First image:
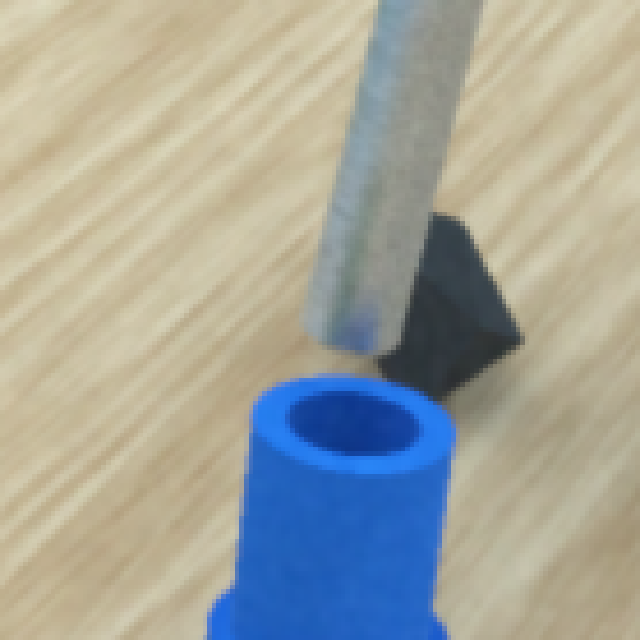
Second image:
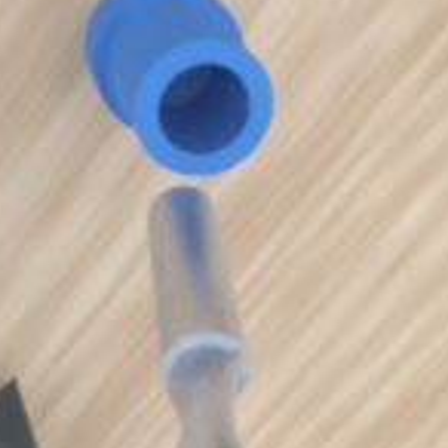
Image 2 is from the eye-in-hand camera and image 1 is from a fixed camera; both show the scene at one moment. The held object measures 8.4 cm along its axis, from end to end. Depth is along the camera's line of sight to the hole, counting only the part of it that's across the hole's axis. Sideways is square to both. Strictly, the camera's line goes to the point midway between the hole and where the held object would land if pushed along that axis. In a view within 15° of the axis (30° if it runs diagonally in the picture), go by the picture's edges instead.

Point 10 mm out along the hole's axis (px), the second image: (222, 135)
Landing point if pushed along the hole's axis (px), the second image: (180, 212)
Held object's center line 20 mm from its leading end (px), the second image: (193, 289)
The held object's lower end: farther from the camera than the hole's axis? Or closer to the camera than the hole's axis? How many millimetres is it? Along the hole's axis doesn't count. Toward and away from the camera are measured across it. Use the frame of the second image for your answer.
10.7 mm farther
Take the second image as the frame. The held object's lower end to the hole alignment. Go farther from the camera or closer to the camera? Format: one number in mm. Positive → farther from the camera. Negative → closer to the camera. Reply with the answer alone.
-10.7
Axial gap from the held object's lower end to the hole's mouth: 1.1 mm
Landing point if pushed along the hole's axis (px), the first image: (345, 350)
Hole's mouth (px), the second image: (204, 109)
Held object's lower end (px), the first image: (346, 339)
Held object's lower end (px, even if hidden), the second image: (181, 215)
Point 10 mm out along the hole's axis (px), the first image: (365, 325)
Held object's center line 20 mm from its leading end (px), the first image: (395, 144)
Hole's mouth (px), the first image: (353, 423)
